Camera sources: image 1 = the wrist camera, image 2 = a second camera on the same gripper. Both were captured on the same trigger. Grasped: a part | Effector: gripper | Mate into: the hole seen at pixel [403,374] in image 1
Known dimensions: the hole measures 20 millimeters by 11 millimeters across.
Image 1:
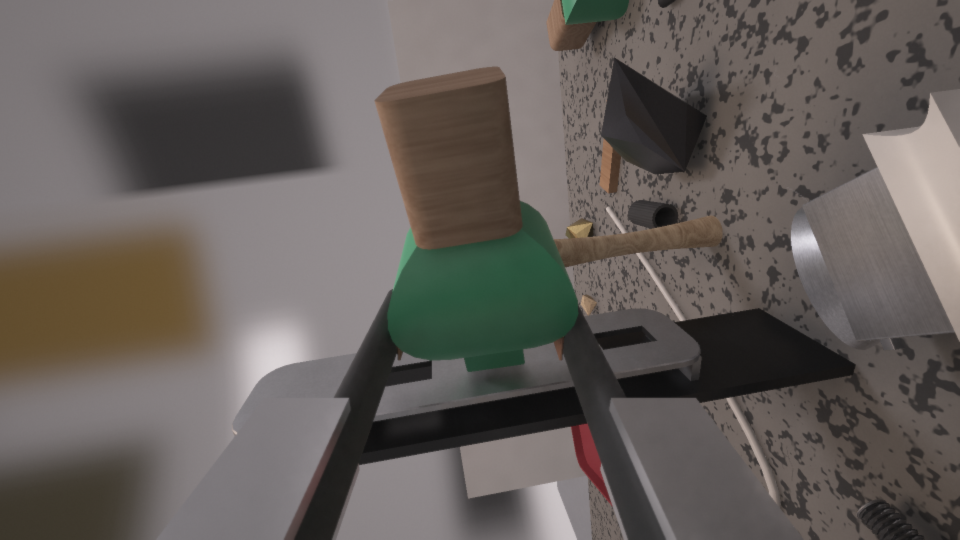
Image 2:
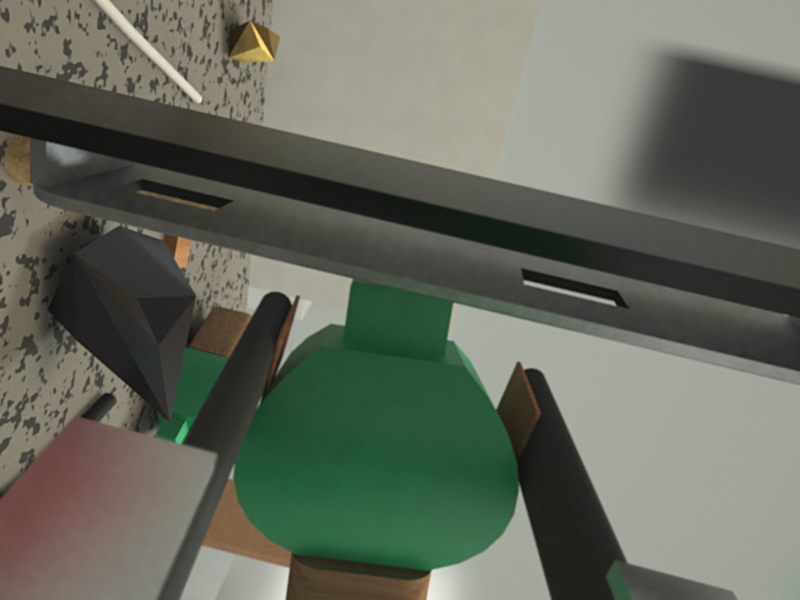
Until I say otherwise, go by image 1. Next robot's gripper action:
Swing the part's back end 5 deg right and 10 deg to the far side, pivoting on its leading end. Roll it 6 deg counterclockwise, as seen from its back end. Move the part 32.1 mm left and 6.0 mm to the far side. Then guide it straight in.
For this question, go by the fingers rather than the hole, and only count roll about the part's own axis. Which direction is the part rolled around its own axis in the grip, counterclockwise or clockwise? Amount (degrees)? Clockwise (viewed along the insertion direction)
2 deg counterclockwise
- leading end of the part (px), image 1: (495, 357)
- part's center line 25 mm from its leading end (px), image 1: (484, 300)
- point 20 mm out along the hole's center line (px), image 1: (392, 324)
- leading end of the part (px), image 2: (402, 284)
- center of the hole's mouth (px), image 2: (569, 298)
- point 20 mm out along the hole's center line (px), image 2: (540, 387)
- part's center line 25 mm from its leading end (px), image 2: (383, 407)
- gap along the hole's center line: 3.6 mm
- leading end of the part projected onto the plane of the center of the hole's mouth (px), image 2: (406, 267)
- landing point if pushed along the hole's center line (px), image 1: (496, 366)
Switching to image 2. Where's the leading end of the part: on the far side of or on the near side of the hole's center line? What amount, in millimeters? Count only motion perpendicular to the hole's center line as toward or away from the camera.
7.4 mm to the near side
